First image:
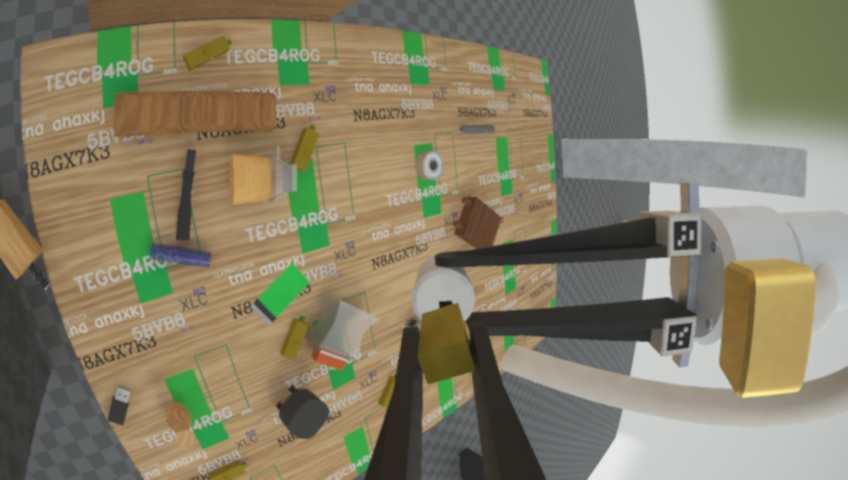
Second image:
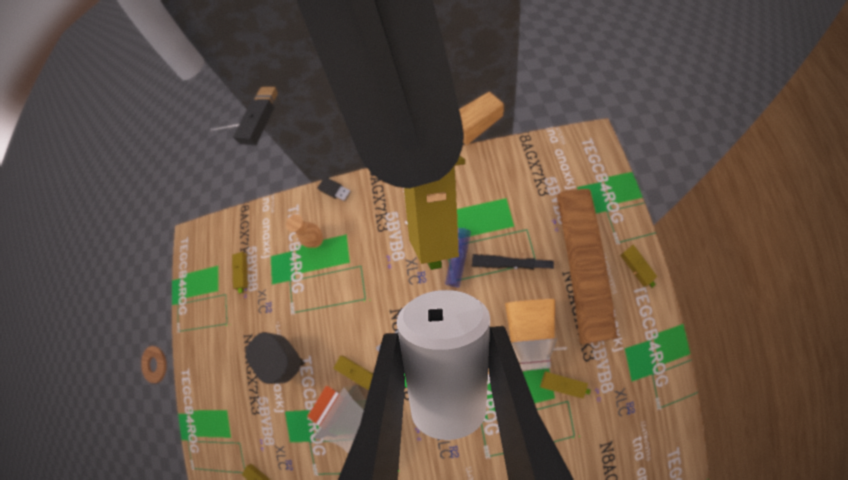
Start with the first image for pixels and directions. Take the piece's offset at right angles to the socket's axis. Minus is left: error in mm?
-1.1 mm
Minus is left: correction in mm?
1.1 mm
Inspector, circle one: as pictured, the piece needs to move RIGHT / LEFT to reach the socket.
Right
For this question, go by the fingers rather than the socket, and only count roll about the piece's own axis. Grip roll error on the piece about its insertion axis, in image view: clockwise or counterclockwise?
counterclockwise
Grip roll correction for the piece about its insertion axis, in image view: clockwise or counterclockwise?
clockwise
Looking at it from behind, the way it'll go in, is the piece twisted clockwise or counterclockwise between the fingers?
counterclockwise
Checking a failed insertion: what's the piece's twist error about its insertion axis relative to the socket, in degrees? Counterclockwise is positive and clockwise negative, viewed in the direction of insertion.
14°
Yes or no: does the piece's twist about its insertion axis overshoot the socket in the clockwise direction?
No
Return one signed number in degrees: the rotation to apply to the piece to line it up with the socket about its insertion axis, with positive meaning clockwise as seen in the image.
14
